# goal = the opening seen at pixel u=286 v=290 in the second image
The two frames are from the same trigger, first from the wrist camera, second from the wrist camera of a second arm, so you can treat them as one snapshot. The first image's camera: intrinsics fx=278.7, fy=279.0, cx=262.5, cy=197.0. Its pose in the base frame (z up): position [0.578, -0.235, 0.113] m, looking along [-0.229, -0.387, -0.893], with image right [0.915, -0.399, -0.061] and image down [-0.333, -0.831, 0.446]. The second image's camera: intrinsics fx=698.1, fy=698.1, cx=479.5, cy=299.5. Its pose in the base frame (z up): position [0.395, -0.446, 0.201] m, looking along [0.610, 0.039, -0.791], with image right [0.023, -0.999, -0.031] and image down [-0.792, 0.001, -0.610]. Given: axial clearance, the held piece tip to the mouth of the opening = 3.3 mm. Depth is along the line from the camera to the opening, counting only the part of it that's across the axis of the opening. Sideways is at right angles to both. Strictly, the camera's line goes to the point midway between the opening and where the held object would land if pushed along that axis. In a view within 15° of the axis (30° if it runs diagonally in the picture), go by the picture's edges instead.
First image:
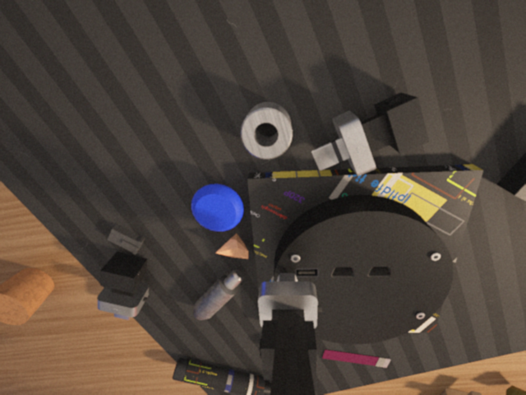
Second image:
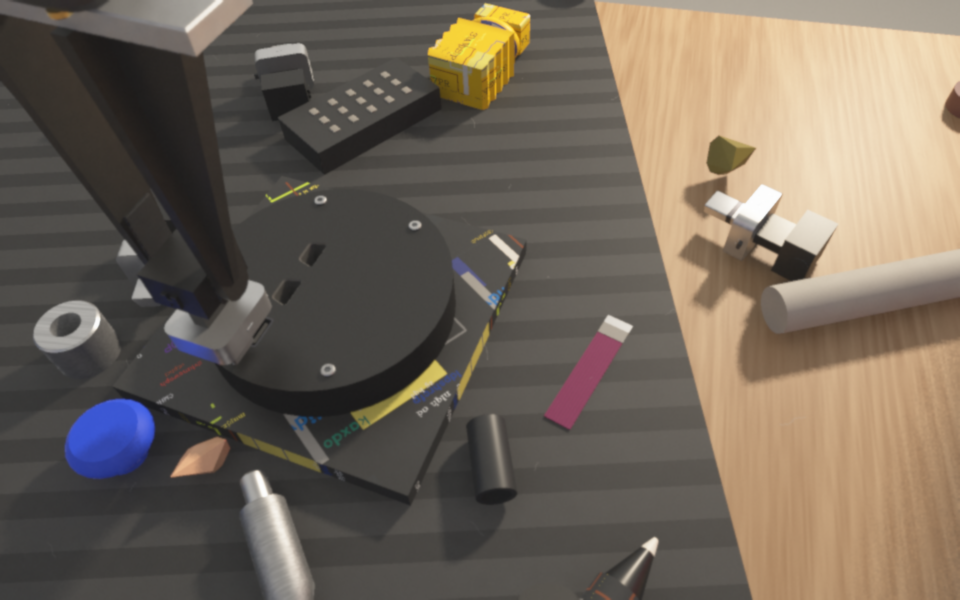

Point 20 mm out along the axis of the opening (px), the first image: (350, 298)

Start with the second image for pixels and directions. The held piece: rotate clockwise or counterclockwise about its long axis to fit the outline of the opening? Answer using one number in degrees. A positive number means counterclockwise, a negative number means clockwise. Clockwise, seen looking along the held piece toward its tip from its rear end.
0

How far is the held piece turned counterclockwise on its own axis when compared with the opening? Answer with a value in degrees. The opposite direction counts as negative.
0
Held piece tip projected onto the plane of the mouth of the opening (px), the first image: (287, 273)

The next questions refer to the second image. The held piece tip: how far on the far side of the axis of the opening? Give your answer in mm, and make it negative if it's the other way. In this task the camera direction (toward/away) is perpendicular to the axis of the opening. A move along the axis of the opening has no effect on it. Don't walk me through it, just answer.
-21

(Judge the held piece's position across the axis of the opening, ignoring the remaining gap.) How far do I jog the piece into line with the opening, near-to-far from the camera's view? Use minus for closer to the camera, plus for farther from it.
+21 mm
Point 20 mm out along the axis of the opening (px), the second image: (273, 257)
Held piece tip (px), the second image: (238, 350)

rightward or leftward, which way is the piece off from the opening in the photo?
leftward

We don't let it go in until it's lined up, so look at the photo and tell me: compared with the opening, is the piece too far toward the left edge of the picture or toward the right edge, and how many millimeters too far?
Toward the left edge, 26 mm
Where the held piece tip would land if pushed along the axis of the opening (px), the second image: (241, 355)
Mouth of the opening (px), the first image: (343, 272)
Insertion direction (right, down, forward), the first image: [0.06, -0.45, 0.89]
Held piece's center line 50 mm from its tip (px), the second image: (190, 264)
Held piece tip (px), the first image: (287, 277)
